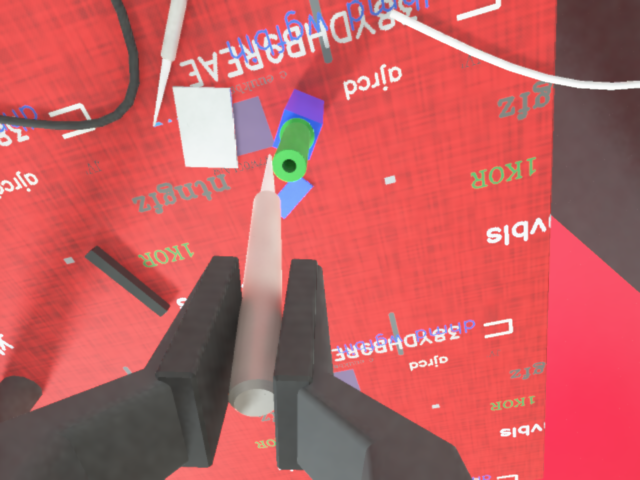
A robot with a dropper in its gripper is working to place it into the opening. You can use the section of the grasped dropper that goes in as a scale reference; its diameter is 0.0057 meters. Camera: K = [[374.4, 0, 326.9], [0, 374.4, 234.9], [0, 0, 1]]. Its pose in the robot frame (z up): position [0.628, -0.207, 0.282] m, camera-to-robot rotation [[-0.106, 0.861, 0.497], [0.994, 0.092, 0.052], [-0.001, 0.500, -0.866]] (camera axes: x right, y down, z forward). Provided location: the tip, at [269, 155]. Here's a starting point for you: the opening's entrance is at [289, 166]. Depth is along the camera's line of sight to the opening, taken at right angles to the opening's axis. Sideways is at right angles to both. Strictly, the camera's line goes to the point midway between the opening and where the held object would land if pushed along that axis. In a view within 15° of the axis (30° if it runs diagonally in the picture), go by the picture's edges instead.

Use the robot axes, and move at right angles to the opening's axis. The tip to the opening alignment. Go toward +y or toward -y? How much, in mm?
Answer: +y, 8.8 mm
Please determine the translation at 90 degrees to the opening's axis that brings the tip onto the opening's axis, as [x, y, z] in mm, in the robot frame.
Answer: [4.0, 8.8, 0.0]
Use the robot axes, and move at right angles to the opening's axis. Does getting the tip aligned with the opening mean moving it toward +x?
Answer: Yes
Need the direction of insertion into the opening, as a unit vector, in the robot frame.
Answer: [0.00, 0.00, -1.00]
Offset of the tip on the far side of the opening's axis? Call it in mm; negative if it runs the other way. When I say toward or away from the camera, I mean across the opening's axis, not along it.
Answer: -1.5
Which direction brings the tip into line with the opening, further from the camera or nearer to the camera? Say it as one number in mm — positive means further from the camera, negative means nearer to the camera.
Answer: 1.5
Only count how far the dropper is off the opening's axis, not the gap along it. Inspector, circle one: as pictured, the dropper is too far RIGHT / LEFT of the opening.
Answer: Left
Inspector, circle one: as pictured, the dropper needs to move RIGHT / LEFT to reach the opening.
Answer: Right
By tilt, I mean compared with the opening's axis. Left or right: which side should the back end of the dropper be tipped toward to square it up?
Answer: Left
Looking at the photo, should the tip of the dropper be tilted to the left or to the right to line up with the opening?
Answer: To the right.
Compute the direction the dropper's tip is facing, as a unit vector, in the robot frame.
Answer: [0.01, -0.11, -0.99]
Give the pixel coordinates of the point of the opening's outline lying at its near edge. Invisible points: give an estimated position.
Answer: [291, 159]
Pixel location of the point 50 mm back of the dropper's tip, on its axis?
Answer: [267, 203]
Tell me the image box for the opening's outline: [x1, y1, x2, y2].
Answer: [282, 159, 296, 172]
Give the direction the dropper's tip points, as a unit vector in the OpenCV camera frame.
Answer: [-0.11, -0.50, 0.86]
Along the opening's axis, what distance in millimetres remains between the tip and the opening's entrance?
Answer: 0.2 mm
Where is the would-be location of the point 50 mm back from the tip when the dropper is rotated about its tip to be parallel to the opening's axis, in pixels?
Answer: [249, 203]
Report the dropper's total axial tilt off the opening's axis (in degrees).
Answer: 7°
